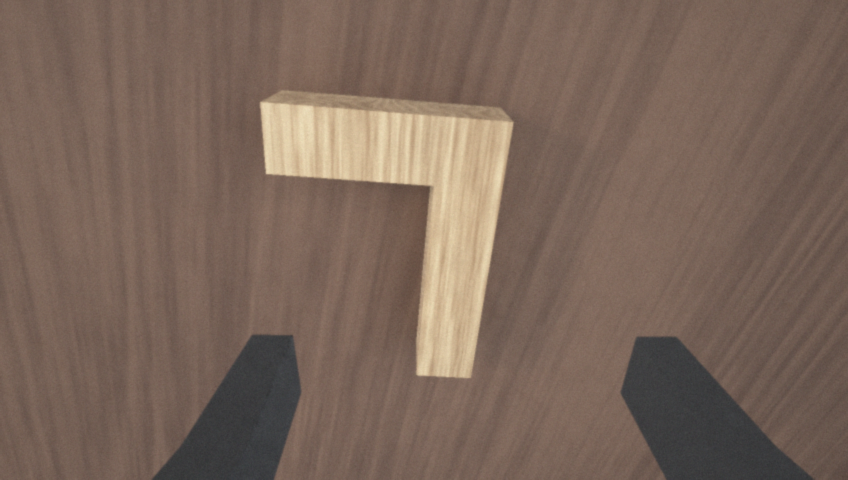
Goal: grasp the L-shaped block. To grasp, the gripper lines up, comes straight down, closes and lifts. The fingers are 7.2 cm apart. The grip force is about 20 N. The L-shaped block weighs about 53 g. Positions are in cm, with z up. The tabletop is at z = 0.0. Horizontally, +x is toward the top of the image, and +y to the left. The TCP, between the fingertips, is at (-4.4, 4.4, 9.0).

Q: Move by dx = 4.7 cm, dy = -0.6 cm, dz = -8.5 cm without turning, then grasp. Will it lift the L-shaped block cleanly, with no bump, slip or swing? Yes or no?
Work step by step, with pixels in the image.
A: Open fingertips: (358, 81) and (569, 84)
Their height above the table: 0.5 cm
Way in: a finger hits the L-shaped block at (325, 117).
Answer: No

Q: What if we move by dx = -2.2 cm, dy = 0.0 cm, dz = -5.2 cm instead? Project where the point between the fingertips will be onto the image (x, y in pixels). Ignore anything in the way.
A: (447, 310)

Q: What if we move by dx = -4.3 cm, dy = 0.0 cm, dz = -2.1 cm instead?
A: (451, 425)
